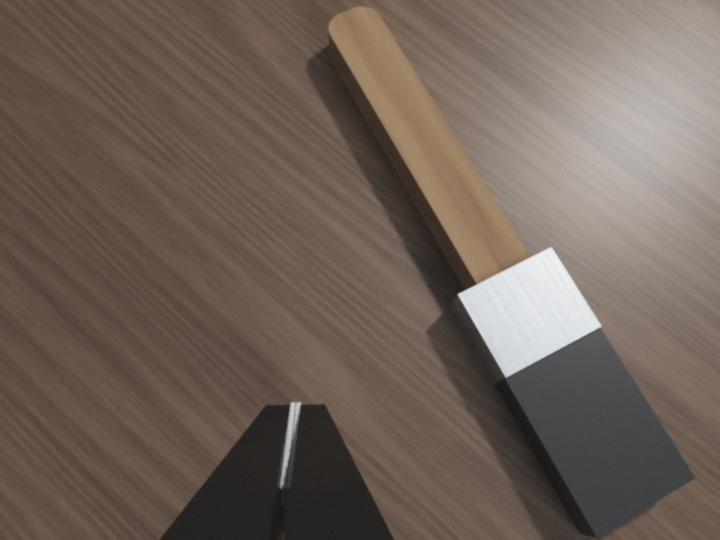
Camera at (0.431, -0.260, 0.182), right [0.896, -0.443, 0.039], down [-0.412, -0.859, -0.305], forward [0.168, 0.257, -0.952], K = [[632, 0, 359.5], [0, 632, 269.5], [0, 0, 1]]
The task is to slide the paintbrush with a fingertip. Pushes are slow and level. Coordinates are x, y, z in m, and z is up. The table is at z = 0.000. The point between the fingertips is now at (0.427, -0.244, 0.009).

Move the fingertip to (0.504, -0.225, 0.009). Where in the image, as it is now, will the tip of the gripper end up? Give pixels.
(506, 245)

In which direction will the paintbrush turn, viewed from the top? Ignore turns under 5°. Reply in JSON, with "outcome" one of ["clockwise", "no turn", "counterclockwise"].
{"outcome": "no turn"}

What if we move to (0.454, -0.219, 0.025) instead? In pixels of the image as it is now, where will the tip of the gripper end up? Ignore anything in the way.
(348, 280)

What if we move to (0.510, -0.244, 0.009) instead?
(557, 292)

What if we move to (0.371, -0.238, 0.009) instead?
(86, 499)

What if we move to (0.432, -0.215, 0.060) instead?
(244, 259)
